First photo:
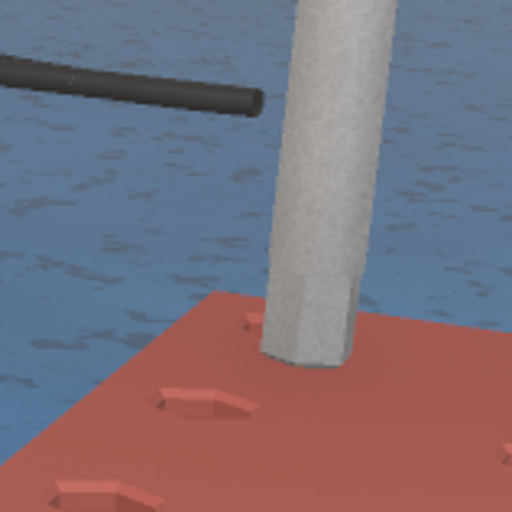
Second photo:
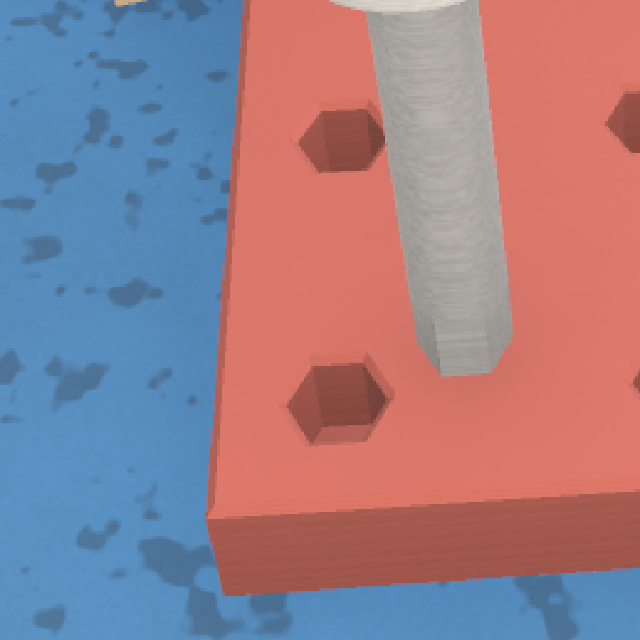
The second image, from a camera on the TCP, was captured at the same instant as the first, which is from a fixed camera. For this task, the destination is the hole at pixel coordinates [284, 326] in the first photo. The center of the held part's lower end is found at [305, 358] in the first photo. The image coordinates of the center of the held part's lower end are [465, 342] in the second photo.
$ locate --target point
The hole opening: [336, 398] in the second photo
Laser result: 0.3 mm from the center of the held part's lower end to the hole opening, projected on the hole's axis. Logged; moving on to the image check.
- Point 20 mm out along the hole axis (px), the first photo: [300, 147]
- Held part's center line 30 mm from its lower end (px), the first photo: [338, 76]
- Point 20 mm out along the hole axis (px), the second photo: [316, 276]
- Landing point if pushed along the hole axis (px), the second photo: [465, 344]
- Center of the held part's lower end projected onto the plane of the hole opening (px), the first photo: [305, 361]
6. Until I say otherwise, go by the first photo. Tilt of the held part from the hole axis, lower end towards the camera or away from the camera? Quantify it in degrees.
Towards, 1°
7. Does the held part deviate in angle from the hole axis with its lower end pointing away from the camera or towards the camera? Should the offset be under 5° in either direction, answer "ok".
ok
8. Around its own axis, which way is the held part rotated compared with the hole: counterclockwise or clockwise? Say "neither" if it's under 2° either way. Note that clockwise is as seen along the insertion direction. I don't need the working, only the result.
neither
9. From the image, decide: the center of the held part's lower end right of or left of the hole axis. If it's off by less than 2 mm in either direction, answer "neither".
Right
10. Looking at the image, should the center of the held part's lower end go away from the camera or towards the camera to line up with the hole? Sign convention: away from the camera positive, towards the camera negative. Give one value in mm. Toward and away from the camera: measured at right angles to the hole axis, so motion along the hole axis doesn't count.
13.9
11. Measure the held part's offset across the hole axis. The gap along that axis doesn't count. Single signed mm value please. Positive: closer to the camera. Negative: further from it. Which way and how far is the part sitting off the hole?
13.9
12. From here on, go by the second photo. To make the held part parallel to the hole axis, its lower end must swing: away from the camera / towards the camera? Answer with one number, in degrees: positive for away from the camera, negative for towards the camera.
1
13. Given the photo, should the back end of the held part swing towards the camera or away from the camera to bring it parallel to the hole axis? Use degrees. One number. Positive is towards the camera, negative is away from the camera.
1
